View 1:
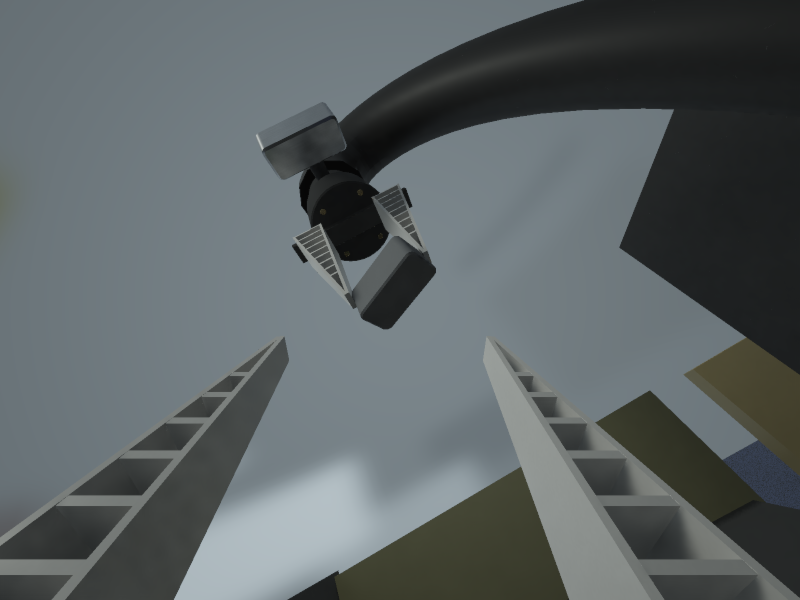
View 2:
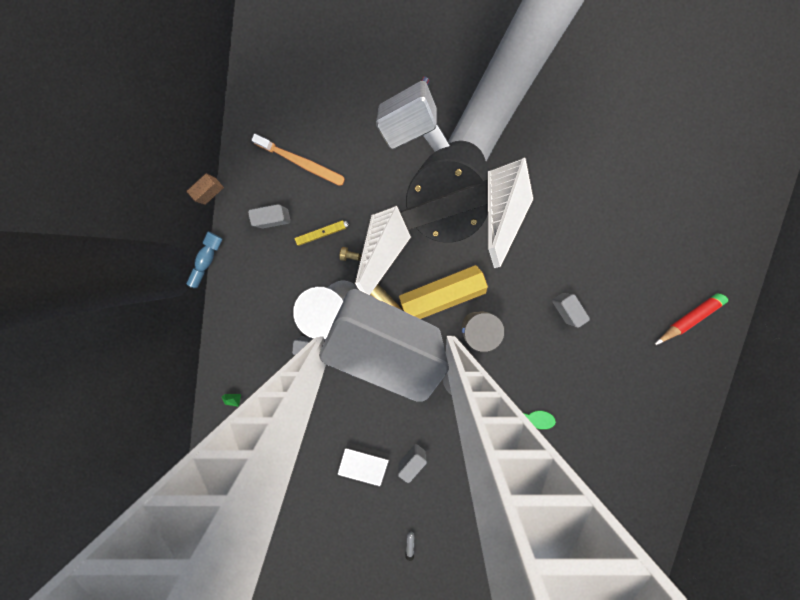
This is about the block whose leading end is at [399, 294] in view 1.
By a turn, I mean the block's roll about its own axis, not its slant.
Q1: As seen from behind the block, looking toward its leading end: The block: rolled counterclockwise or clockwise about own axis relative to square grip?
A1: Clockwise
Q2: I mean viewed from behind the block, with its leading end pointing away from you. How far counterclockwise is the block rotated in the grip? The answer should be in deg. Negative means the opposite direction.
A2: -28
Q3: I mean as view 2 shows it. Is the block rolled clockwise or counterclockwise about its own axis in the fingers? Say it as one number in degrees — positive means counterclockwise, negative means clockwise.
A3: -28
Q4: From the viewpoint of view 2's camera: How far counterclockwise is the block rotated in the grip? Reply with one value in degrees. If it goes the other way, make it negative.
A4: -28
